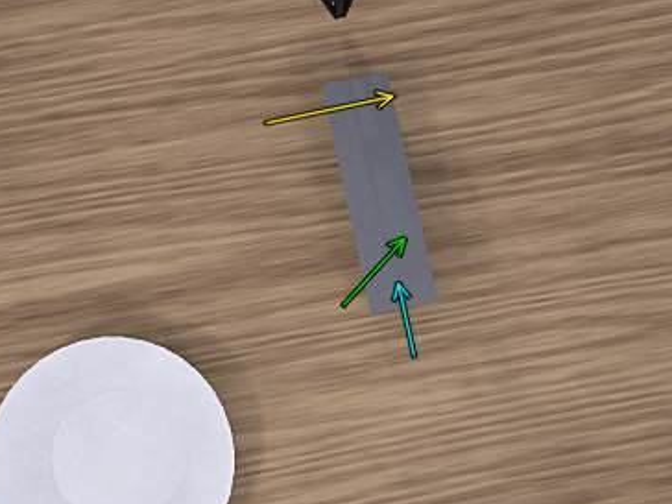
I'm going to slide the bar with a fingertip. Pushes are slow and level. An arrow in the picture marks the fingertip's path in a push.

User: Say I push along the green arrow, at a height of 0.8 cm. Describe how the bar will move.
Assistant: It slides, and turns counterclockwise by about 25° (seen from above).
